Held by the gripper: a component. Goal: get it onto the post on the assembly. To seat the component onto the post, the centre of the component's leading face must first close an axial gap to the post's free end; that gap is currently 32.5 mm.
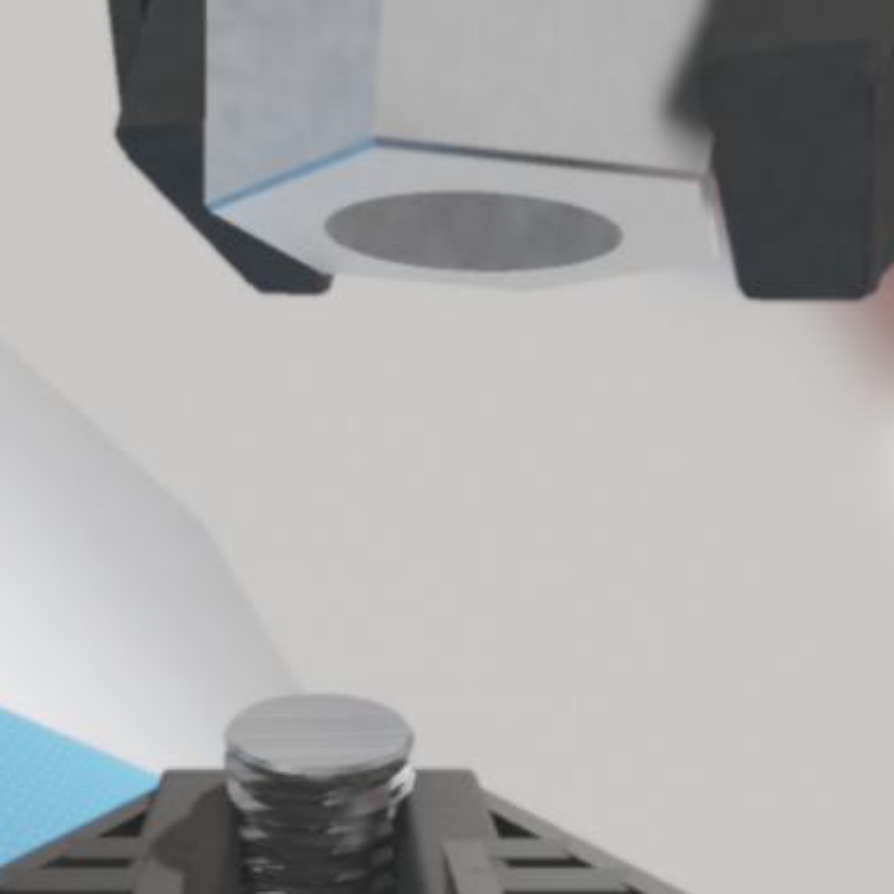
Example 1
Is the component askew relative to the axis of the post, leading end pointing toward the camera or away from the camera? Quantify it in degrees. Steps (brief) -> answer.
If it were straight, the component would be seen about 93° from end-on
It's seen about 103° from end-on
Its back end leans 103 - 93 = 10° away from the camera, so its leading end points toward the camera
So: Toward, 10°
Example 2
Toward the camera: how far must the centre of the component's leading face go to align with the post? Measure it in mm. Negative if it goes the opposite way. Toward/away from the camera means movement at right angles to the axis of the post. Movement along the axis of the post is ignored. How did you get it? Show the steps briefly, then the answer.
Leading end at (470,237), post at (319,727)
Gap along the axis ≈ 32.5 mm
Pushed straight on, it lands at (430,759)
Its miss has a component of 28.8 px toward the camera
Scale that way ≈ 5.45 px/mm
Offset = 28.8 / 5.45 = 5.3 mm
So: -5.3
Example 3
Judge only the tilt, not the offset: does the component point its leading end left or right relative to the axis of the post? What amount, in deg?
Left, 2°
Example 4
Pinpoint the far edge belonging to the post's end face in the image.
(324,693)
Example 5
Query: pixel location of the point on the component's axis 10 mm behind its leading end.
(493,11)
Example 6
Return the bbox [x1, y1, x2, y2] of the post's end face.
[229, 693, 409, 767]
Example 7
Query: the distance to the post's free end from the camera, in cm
7.3 cm
